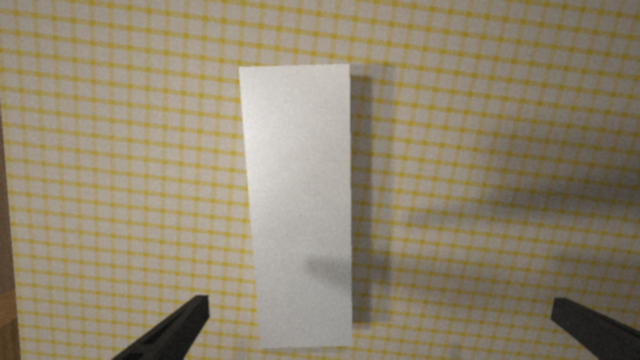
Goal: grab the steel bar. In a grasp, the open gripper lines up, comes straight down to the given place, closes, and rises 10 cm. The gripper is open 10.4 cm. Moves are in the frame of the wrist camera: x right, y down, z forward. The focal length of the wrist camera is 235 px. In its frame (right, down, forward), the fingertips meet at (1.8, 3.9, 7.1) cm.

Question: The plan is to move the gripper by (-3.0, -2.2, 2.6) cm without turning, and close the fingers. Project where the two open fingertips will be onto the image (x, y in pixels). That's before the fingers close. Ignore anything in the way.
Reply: (166, 219) and (417, 221)

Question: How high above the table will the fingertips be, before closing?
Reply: 2.2 cm

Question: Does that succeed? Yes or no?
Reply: No
